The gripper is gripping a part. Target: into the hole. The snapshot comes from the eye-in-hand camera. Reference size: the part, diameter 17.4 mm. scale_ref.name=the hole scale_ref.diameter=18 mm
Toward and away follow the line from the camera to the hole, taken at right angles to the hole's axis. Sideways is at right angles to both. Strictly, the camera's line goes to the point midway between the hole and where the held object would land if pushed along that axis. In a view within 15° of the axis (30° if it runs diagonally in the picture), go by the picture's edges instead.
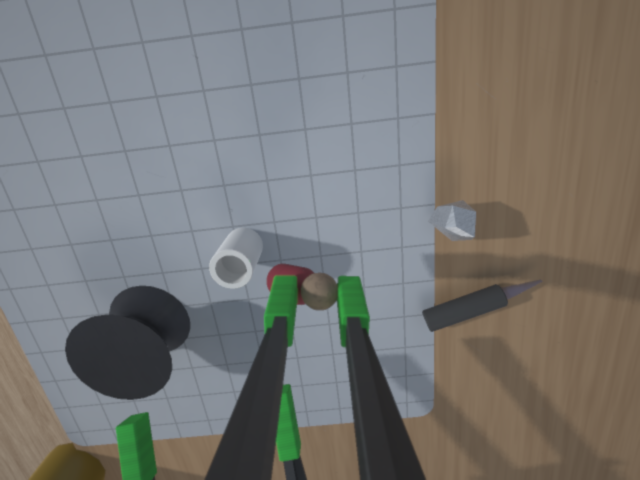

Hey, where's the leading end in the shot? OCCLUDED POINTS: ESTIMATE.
[281, 280]
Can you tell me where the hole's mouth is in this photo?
[231, 269]
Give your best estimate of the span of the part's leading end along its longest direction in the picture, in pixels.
32 px
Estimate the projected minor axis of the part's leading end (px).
29 px
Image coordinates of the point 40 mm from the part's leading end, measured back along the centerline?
[320, 291]
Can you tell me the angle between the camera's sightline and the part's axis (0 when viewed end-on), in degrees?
24°
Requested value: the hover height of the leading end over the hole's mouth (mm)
19 mm
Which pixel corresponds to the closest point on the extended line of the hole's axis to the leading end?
[222, 285]
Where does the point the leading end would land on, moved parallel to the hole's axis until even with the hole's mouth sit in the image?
[285, 264]
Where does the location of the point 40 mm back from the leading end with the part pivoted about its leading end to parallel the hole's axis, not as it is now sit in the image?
[272, 326]
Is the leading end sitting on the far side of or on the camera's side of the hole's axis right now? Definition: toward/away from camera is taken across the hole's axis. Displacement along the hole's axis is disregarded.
Camera's side
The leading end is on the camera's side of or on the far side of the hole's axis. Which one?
Camera's side
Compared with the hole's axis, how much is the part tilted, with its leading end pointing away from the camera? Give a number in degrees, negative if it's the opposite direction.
29
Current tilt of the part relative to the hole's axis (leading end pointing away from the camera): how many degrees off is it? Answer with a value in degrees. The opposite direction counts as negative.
29
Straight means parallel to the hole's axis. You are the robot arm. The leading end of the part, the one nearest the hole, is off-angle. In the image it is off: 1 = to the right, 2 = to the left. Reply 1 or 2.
2
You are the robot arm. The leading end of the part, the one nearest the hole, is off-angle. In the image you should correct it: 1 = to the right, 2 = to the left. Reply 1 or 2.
1
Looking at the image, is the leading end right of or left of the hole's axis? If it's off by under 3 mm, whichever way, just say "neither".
Right
